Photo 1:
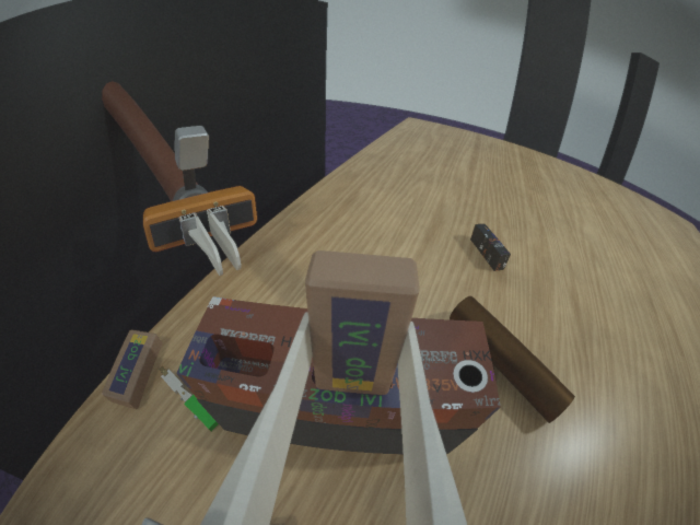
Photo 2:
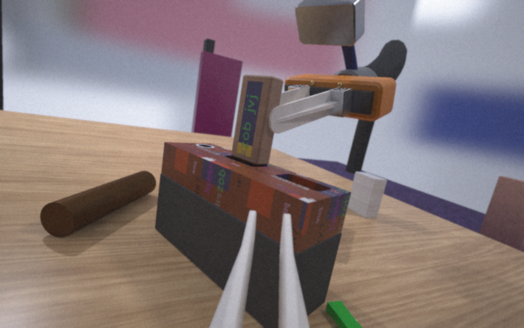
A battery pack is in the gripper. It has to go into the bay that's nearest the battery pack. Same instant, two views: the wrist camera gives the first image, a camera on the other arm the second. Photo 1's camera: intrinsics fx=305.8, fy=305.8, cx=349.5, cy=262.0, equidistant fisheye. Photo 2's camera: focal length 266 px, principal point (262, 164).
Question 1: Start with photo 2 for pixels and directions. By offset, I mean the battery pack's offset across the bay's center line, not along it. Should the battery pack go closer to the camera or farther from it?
Closer
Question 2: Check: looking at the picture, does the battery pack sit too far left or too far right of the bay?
Too far right
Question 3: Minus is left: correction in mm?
-3 mm
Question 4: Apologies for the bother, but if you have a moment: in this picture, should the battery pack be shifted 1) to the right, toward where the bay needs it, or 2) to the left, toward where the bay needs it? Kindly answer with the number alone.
2
